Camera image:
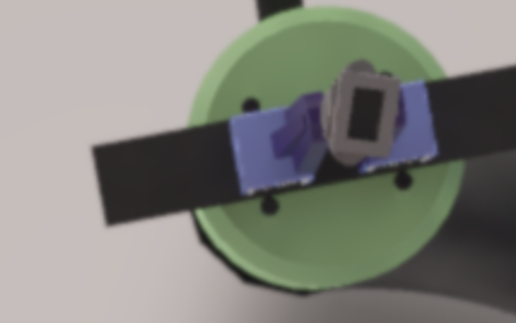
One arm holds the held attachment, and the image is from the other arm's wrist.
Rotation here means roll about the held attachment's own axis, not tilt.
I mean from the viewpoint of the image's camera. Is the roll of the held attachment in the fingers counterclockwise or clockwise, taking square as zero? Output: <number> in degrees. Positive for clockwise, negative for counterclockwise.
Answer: 18

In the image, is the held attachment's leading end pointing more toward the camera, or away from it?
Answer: toward
